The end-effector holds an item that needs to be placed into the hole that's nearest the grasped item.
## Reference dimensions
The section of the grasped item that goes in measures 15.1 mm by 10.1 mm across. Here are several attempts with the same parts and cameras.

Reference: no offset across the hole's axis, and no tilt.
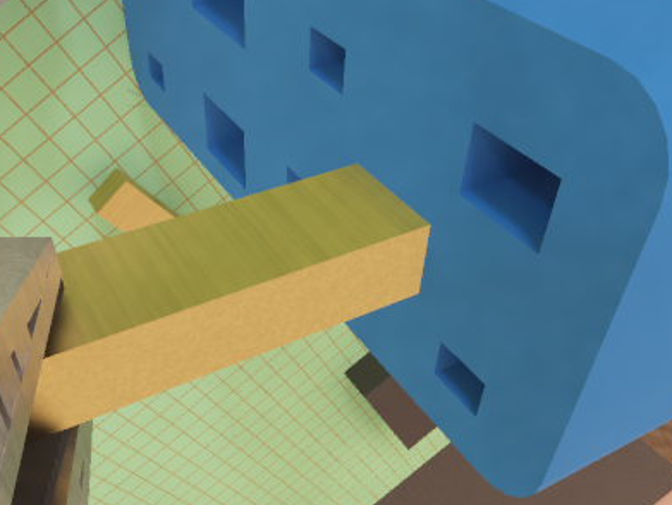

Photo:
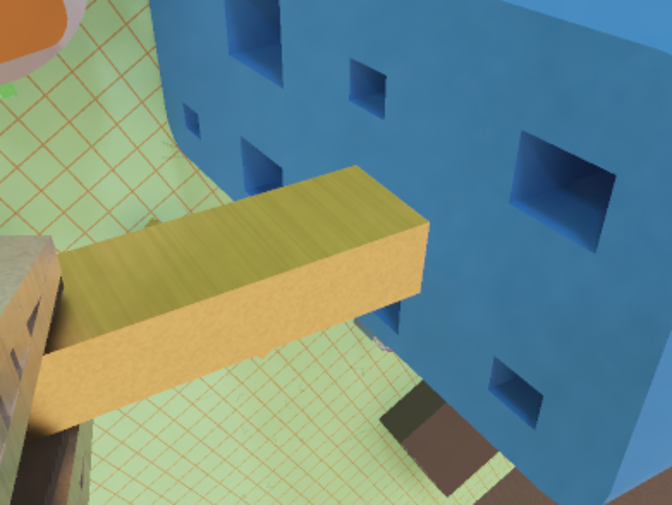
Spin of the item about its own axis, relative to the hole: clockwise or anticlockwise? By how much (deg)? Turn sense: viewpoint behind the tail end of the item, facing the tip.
Clockwise, 3°
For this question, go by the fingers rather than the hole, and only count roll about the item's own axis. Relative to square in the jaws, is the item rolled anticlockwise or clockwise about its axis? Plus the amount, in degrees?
Anticlockwise, 2°
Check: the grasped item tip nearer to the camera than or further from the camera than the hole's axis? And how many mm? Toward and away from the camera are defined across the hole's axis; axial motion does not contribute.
Further, 1.5 mm
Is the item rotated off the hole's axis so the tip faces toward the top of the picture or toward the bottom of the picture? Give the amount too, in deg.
0°
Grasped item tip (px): (387, 227)

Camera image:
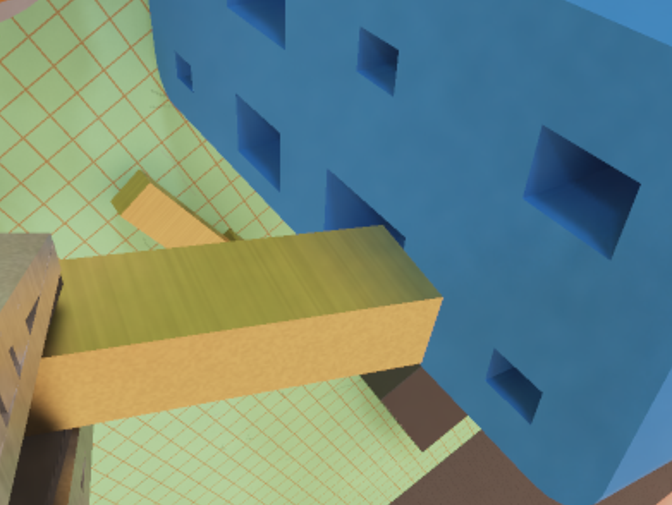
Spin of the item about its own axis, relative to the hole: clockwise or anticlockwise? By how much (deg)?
0°
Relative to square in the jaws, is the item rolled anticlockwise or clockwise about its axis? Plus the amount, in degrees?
Anticlockwise, 1°
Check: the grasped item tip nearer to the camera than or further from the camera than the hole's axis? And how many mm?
Further, 5.1 mm
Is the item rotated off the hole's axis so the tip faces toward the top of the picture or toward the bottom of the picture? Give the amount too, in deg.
Down, 11°
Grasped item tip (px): (401, 292)

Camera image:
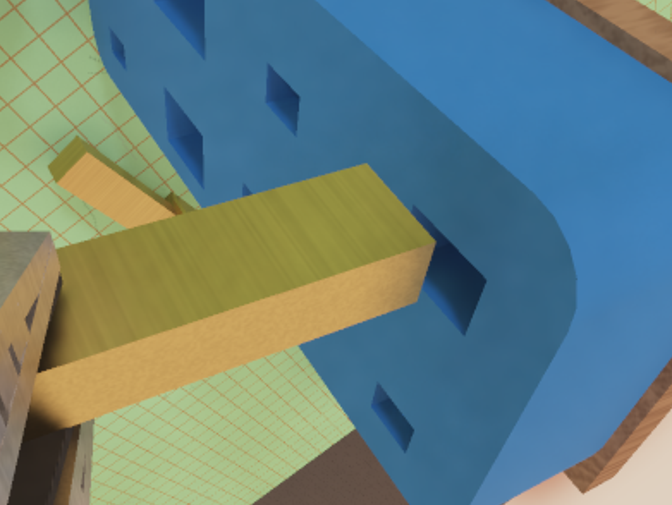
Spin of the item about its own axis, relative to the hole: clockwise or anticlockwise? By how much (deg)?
Clockwise, 1°
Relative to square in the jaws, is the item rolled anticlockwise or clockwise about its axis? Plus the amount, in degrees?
Clockwise, 8°
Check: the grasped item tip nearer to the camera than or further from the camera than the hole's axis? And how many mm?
Nearer, 8.9 mm
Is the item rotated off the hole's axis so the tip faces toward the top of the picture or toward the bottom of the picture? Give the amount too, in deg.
Down, 1°
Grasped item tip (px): (391, 232)
